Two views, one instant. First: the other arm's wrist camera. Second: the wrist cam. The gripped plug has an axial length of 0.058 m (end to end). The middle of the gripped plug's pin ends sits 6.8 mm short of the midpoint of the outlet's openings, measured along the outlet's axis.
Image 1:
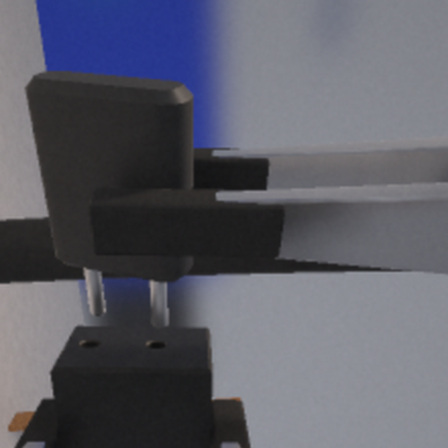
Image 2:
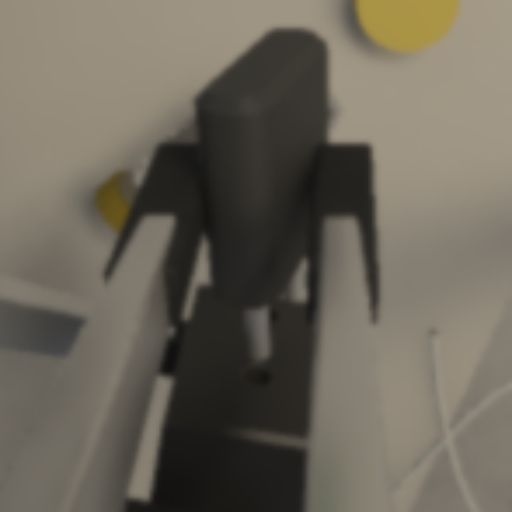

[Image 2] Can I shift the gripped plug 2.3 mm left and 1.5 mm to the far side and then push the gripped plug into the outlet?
Not yet. Tilt the gripped plug's tail end 12° right, pivoting on its leading end. Roll it 18° counterclockwise, as seen from its tail end. Then make that move, and guide it straight in.
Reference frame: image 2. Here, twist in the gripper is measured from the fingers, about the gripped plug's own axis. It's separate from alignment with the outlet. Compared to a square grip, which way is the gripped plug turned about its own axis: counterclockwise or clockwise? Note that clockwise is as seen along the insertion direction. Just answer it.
clockwise
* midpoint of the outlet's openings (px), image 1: (123,344)
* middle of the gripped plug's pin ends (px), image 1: (128,318)
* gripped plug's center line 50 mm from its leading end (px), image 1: (111,124)
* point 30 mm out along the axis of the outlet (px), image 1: (116,236)
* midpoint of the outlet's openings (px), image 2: (261,342)
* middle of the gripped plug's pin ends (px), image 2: (277,324)
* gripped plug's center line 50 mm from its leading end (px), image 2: (267,102)
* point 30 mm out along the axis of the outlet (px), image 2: (288,224)
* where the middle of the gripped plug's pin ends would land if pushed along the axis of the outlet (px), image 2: (271,349)
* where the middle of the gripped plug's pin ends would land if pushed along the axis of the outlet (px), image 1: (129,341)
